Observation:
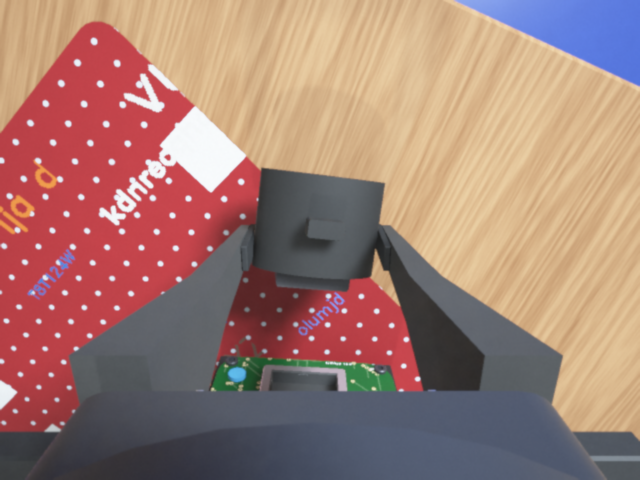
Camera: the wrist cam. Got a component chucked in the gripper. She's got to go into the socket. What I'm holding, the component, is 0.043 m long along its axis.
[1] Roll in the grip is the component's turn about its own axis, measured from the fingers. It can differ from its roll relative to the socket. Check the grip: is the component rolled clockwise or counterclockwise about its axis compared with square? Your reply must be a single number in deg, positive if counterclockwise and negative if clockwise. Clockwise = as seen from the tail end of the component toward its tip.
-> 8
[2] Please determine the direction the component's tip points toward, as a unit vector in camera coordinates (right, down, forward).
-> [-0.12, 0.98, 0.16]
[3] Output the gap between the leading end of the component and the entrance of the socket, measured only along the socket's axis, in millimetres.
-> 47.6 mm
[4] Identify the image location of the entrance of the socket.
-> (304, 381)
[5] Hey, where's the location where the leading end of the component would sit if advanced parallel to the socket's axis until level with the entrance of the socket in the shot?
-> (303, 384)
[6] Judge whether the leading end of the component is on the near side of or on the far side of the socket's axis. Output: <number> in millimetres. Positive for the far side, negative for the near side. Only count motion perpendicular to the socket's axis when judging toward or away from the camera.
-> -1.8
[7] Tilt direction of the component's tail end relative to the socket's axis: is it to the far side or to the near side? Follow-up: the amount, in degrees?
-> far side, 11°
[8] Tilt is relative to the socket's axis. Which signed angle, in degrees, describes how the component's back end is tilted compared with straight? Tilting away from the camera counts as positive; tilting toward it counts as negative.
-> +11°
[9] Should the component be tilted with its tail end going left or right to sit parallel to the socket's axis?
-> left
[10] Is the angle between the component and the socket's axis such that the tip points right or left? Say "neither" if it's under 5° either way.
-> neither
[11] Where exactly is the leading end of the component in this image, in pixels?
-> (310, 284)
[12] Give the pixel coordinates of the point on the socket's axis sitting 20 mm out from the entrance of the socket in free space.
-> (306, 342)
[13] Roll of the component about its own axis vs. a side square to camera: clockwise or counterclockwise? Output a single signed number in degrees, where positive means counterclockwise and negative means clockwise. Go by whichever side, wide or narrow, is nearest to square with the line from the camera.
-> 9
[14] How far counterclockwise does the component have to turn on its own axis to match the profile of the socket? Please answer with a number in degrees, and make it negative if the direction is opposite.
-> -7
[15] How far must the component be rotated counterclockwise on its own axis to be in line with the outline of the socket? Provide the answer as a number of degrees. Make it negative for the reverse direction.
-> -7
